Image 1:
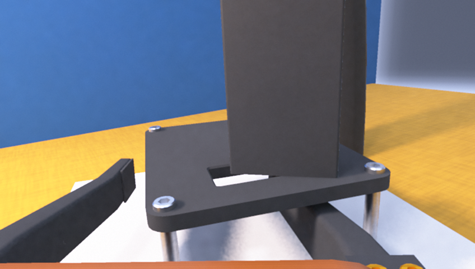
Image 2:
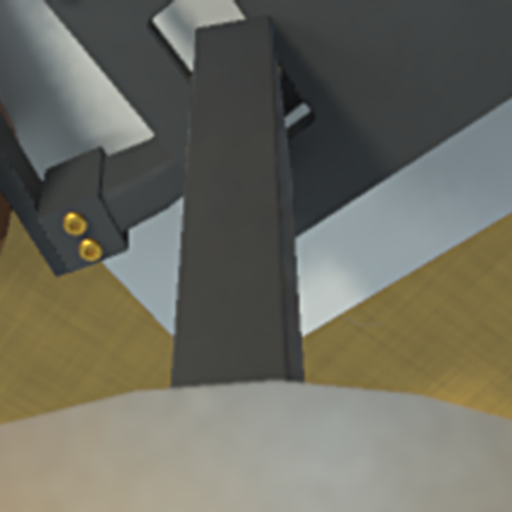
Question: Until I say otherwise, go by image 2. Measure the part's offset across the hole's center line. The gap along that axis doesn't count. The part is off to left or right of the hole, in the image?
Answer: Right

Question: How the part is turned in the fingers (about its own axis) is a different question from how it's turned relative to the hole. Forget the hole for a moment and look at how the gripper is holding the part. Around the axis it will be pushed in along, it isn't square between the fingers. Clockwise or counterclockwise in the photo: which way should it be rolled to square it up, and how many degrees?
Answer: clockwise, 10 degrees

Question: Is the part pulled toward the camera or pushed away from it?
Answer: pushed

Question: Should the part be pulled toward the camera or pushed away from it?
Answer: pulled

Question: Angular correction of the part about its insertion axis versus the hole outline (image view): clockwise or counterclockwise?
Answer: counterclockwise
